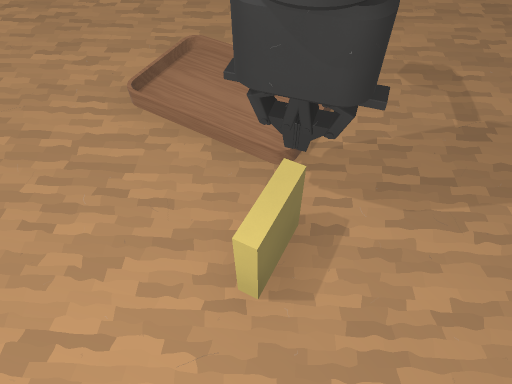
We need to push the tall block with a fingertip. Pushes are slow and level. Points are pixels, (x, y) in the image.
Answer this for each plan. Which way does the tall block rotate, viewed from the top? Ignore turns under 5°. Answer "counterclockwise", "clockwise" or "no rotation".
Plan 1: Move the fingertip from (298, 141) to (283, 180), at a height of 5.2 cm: no rotation
